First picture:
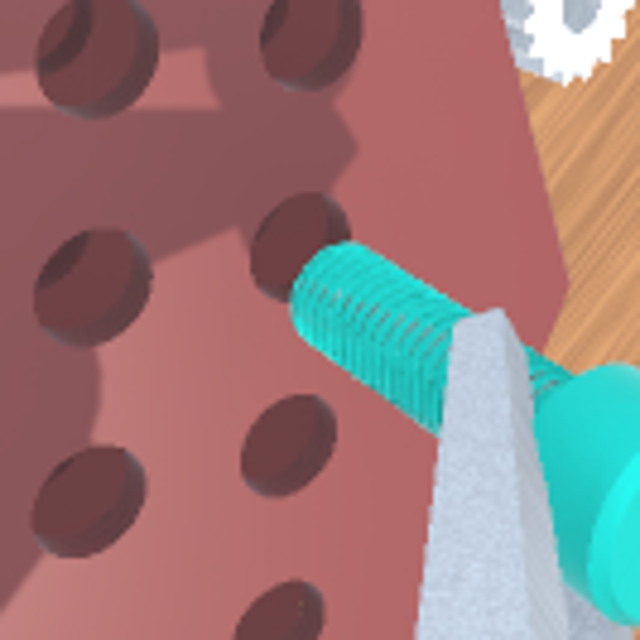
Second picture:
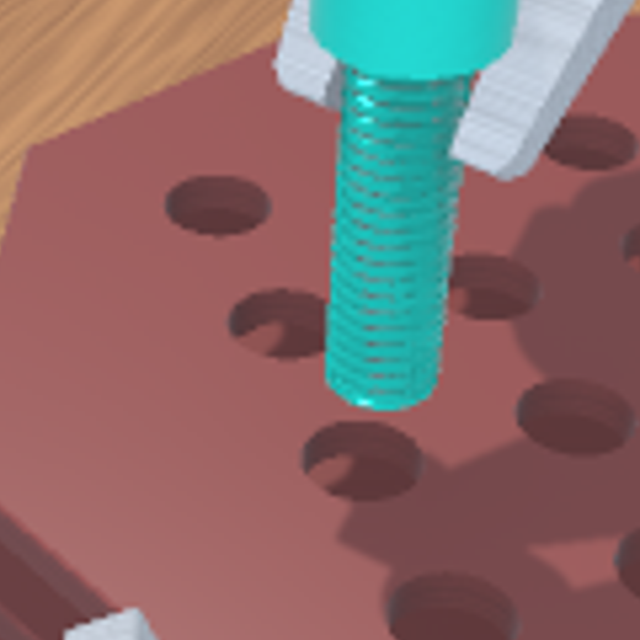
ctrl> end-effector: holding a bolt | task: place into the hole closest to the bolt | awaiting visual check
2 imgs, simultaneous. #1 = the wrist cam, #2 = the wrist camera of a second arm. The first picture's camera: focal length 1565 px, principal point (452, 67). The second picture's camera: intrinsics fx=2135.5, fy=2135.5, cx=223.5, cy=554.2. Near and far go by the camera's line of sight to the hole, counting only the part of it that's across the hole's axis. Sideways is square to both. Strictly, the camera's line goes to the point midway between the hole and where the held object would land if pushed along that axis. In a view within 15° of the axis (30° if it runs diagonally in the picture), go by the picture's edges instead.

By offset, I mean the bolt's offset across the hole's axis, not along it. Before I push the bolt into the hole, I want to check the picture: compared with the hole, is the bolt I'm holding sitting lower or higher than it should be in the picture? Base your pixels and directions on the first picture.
lower
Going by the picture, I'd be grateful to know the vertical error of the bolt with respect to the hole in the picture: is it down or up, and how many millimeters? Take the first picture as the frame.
Down, 2.0 mm
